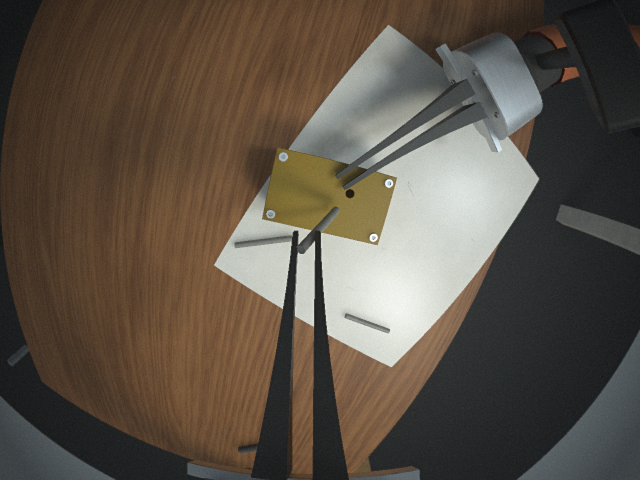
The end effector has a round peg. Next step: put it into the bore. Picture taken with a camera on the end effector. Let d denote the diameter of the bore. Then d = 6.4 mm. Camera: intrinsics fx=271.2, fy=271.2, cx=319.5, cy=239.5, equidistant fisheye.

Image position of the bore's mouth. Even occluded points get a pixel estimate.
(350, 193)
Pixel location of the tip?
(336, 210)
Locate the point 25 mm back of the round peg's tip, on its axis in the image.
(321, 227)
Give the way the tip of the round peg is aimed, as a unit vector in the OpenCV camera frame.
[0.40, -0.48, 0.78]
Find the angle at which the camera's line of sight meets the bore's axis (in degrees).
11
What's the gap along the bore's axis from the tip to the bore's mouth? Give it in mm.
Can't tell exactly when looking along the axis: roughly 0 to 11 mm. A side view would settle it.
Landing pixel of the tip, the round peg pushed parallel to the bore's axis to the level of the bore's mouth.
(335, 208)
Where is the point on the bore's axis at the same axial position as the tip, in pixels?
(351, 195)
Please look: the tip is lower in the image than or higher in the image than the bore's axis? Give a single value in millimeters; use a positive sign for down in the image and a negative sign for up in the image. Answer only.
+10
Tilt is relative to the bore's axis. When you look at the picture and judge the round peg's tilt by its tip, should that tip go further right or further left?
The tip should go further left.
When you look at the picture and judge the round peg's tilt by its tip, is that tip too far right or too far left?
The tip is too far right.
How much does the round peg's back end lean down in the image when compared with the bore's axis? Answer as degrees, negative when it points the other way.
+14
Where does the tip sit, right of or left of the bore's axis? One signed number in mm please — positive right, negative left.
-10
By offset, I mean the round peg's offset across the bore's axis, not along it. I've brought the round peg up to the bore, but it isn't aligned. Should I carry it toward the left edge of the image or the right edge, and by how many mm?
The right edge, 10 mm
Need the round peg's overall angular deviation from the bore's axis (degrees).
30
